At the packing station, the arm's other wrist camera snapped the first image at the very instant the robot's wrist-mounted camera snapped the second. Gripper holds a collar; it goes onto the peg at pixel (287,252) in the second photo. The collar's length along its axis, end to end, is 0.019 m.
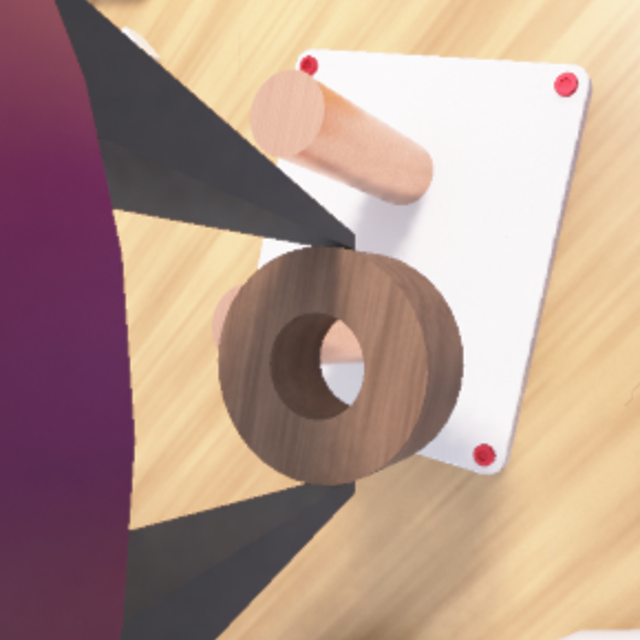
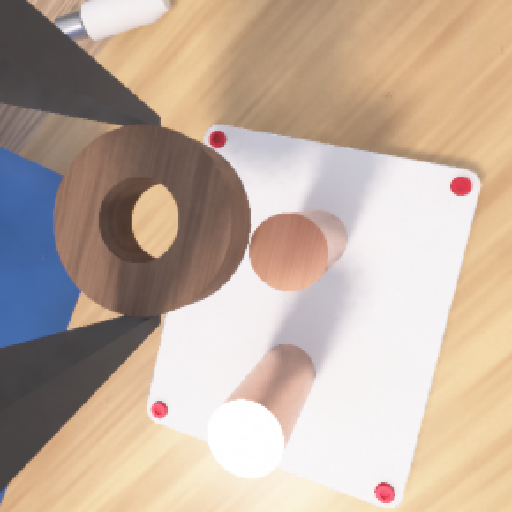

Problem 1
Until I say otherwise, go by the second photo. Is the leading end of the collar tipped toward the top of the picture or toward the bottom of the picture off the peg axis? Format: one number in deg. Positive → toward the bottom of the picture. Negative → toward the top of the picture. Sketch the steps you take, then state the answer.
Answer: Leading end at (167, 221)
10 mm back along its center line: (152, 220)
If it were straight, that would be at (152, 222)
The difference has a component of 1.7 px toward the top of the picture
At about 4.26 px/mm, that's 1.7 / 4.26 = 0.4 mm
Its tail end leans asin(0.4 / 10) = 2° that way, so its leading end points toward the bottom of the picture
Final answer: 2
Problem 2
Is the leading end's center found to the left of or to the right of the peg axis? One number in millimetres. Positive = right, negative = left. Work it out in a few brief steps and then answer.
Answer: Leading end at (167, 221), peg at (287, 252)
Gap along the axis ≈ 2.2 mm
Pushed straight on, it lands at (170, 221)
Its miss has a component of 117.2 px left
Scale that way ≈ 3.98 px/mm
Offset = 117.2 / 3.98 = 29.4 mm
Final answer: -29.4
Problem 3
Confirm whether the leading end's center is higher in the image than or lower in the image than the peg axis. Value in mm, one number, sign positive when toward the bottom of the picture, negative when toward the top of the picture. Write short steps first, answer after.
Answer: Leading end at (167, 221), peg at (287, 252)
Gap along the axis ≈ 2.2 mm
Pushed straight on, it lands at (170, 221)
Its miss has a component of 28.9 px toward the top of the picture
Scale that way ≈ 4.09 px/mm
Offset = 28.9 / 4.09 = 7.1 mm
Final answer: -7.1
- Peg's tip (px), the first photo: (246, 326)
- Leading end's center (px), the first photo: (362, 360)
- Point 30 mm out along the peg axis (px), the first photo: (153, 323)
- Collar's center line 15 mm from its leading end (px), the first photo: (326, 364)
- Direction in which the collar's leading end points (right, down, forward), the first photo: [0.45, -0.04, 0.89]
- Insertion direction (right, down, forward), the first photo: [0.45, 0.00, 0.89]
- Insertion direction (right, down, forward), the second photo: [0.36, 0.00, 0.93]
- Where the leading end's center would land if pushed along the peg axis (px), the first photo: (367, 359)
